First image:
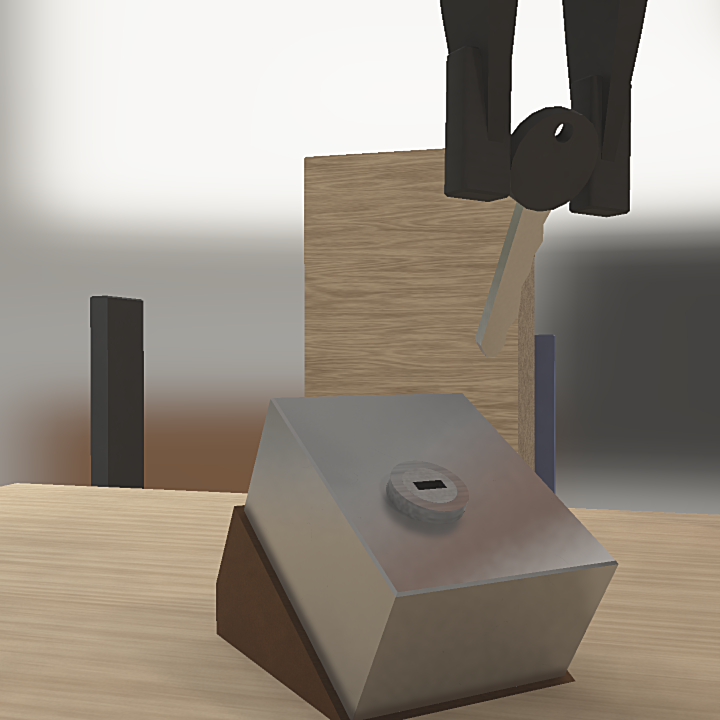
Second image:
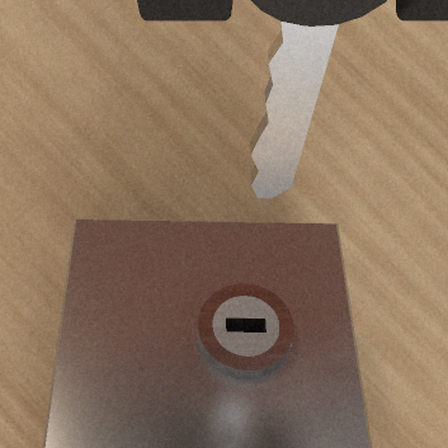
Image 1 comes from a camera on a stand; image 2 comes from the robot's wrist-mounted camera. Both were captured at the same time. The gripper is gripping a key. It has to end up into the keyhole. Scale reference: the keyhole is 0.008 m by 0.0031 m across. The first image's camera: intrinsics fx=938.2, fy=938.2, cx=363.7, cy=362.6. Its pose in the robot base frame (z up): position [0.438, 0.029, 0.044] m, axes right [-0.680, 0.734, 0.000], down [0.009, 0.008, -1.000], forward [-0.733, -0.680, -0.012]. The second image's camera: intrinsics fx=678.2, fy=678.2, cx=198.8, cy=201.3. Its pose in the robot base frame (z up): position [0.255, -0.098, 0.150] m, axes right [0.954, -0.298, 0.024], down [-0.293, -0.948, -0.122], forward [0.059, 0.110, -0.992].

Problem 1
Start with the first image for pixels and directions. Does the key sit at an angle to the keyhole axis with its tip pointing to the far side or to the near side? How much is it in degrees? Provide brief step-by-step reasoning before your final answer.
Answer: If it were straight, the key would be seen about 66° from end-on
It's seen about 64° from end-on
Its back end leans 66 - 64 = 2° to the near side, so its tip points to the far side
Answer: far side, 2°
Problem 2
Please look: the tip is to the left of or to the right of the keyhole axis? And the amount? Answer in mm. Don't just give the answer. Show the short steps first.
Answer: Tip at (488, 353), keyhole at (429, 485)
Gap along the axis ≈ 38.2 mm
Pushed straight in, it lands at (438, 495)
Its miss has a component of 11.0 px right
Scale that way ≈ 4.29 px/mm
Offset = 11.0 / 4.29 = 2.6 mm
Answer: right, 2.6 mm
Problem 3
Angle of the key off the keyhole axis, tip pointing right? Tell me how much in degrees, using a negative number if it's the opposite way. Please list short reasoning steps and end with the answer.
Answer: Tip at (488, 353)
50 mm back along its center line: (559, 127)
If it were straight, that would be at (568, 127)
The difference has a component of 8.7 px left
At about 5.31 px/mm, that's 8.7 / 5.31 = 1.6 mm
Its back end leans asin(1.6 / 50) = 2° that way, so its tip points right
Answer: 2
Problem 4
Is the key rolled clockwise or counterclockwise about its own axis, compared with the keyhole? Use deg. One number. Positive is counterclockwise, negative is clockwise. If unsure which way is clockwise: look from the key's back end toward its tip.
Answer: 0
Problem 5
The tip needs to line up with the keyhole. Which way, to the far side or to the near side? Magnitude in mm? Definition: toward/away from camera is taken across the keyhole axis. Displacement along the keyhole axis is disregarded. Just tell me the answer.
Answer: far side, 2.8 mm
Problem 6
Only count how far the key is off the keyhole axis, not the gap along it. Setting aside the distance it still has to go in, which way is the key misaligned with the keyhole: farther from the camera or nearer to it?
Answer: Nearer
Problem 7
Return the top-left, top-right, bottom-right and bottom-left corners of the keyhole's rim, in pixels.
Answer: (412, 482), (440, 479), (447, 487), (418, 490)
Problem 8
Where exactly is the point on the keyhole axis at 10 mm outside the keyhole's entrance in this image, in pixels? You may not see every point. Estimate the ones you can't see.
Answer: (441, 450)
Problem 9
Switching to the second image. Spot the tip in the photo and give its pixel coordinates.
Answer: (264, 191)
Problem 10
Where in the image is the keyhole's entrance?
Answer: (246, 325)
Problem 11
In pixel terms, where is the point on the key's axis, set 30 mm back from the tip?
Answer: (300, 41)
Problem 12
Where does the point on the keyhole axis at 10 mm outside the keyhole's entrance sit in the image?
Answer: (250, 300)
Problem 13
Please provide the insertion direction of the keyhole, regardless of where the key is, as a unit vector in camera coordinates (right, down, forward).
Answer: [-0.03, 0.61, 0.79]
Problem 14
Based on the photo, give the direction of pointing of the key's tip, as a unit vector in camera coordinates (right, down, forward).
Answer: [-0.08, 0.61, 0.79]
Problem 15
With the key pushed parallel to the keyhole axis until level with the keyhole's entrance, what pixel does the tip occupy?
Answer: (244, 308)
